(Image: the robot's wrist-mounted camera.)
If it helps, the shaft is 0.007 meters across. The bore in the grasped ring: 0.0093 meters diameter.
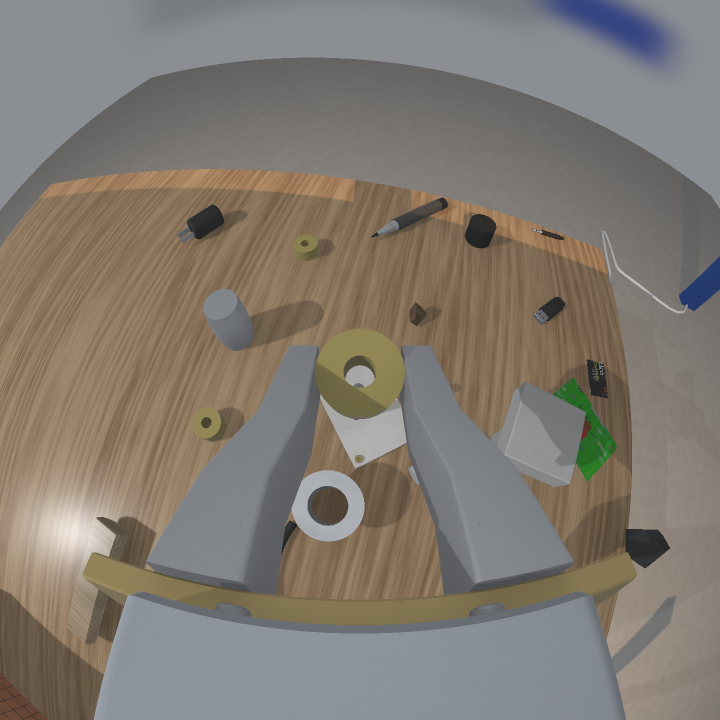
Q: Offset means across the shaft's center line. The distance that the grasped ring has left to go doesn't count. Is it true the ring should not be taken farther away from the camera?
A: No

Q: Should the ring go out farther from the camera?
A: Yes

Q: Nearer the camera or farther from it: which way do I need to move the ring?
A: Farther from it.

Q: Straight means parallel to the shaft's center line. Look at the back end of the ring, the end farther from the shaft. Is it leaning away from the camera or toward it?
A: Toward it

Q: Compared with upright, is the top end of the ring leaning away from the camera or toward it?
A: toward
